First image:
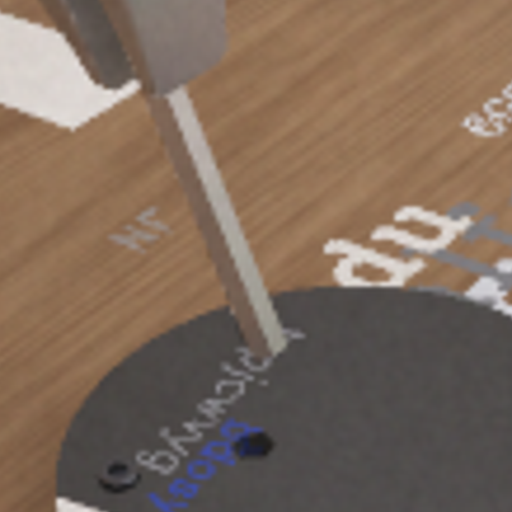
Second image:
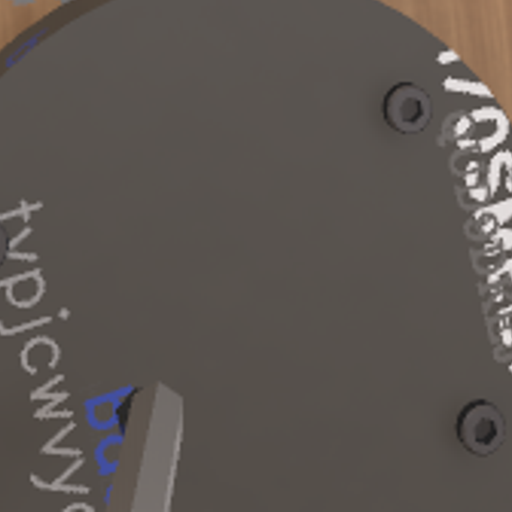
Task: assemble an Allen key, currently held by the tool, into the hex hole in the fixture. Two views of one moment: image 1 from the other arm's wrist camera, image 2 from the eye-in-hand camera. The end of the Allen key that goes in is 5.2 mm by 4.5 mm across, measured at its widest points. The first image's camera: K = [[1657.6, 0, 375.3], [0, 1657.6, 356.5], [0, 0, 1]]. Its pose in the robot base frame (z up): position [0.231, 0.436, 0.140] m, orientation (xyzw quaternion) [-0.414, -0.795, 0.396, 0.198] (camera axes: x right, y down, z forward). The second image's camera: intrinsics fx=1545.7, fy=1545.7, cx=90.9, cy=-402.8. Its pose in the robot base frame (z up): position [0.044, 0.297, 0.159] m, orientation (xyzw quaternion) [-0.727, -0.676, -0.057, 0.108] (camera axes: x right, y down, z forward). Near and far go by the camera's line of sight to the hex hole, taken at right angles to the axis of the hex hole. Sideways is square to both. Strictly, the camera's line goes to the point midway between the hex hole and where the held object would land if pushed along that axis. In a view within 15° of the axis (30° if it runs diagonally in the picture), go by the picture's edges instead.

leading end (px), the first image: (269, 351)
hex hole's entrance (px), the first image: (253, 445)
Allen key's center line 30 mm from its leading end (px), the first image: (178, 127)
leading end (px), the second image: (158, 408)
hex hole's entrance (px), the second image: (141, 415)
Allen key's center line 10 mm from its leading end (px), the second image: (146, 466)
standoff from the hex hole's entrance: 11 mm
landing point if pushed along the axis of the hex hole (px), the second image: (128, 360)
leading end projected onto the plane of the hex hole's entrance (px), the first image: (274, 420)
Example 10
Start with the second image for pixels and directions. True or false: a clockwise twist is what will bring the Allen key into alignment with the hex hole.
False
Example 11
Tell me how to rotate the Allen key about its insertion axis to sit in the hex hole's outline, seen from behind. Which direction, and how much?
Counterclockwise, 14 degrees
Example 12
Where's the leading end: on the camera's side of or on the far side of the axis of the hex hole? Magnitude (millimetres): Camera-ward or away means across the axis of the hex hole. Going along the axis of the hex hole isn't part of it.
camera's side, 5 mm
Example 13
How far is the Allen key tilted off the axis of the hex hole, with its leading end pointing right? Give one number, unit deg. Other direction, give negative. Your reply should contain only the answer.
20
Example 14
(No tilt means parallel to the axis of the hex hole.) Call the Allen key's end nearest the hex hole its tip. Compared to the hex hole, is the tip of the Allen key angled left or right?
Right.
